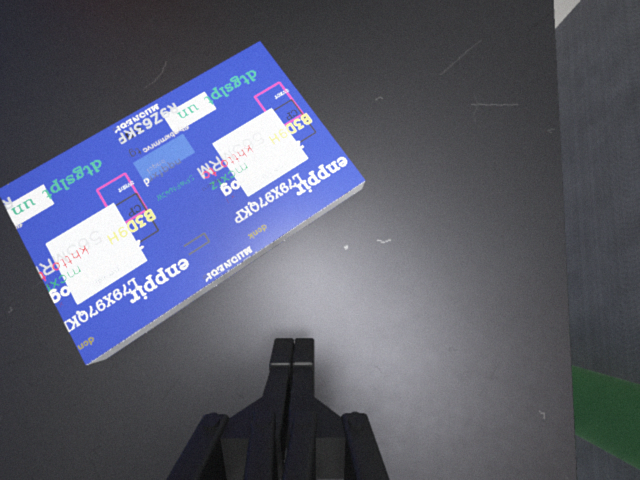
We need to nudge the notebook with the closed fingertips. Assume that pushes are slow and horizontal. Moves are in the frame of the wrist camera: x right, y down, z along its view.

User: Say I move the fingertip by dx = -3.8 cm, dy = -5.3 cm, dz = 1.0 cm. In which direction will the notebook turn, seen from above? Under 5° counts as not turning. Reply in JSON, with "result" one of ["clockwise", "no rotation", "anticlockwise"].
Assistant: {"result": "no rotation"}

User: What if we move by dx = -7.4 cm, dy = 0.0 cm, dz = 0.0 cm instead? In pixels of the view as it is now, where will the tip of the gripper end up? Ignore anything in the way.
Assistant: [121, 357]
